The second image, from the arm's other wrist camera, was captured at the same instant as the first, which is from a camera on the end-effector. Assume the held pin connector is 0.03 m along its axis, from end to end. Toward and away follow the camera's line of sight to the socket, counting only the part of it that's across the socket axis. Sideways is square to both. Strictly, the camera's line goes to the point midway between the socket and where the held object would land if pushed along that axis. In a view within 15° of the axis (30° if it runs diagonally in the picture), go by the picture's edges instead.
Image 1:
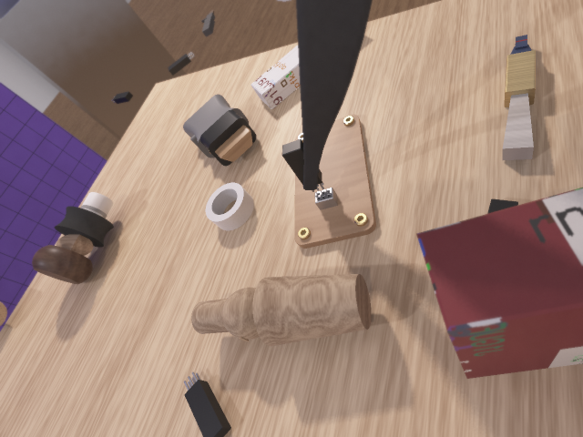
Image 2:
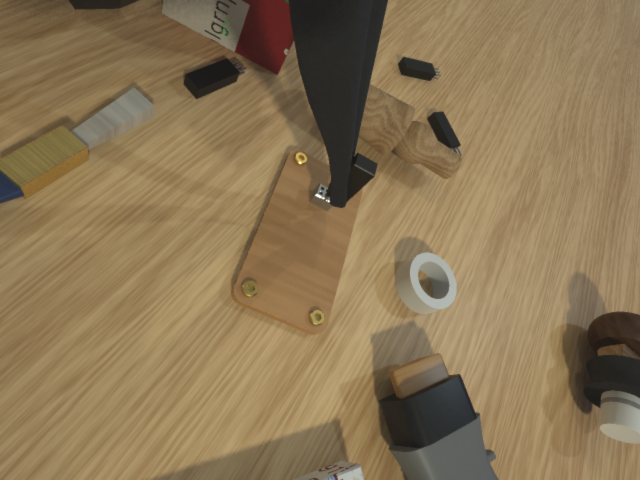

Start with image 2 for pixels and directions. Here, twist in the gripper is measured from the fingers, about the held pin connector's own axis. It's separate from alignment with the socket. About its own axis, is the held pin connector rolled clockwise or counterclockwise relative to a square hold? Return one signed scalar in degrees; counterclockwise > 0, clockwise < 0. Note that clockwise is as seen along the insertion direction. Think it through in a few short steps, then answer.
Across its tip, its midline runs from (324, 197) to (336, 203)
Square in the fingers, that would run from (324, 197) to (336, 203)
So it's rolled about 0°
Answer: 0
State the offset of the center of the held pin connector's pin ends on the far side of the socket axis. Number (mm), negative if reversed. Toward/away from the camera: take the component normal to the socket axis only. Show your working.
Image 2: tip at (330, 200), socket at (327, 193)
Image 1: tip at (318, 188), socket at (323, 194)
Let g be the gap along the axis, d the offset away from image 2's camera, and s the offset to the right in image 2
s ≈ 3.1 mm
In image 2 it looks -1.2 mm out along the axis: 0.64 g + 0.77 d - 0.01 s = -1.2
In image 1 it looks 4.1 mm out along the axis: 0.67 g - 0.52 d + 0.53 s = 4.1
Solving: g = 1.5 mm, d = -2.8 mm
Answer: -2.8
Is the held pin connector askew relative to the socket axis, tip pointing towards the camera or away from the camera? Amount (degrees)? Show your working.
Tip at (330, 200)
20 mm back along its center line: (353, 177)
If it were straight, that would be at (354, 176)
The difference has a component of 0.7 px towards the camera
At about 1.94 px/mm, that's 0.7 / 1.94 = 0.4 mm
Its tail end leans asin(0.4 / 20) = 1° that way, so its tip points away from the camera
Answer: 1° away
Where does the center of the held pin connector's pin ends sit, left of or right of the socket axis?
Right
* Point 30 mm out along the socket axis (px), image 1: (295, 154)
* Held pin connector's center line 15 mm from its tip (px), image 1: (305, 168)
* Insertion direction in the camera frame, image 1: [0.45, 0.50, 0.74]
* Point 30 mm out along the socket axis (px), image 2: (363, 154)
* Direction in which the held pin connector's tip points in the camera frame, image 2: [-0.42, 0.36, 0.84]
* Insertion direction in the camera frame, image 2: [-0.43, 0.37, 0.83]
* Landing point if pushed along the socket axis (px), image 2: (328, 202)
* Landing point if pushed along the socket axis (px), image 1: (319, 189)
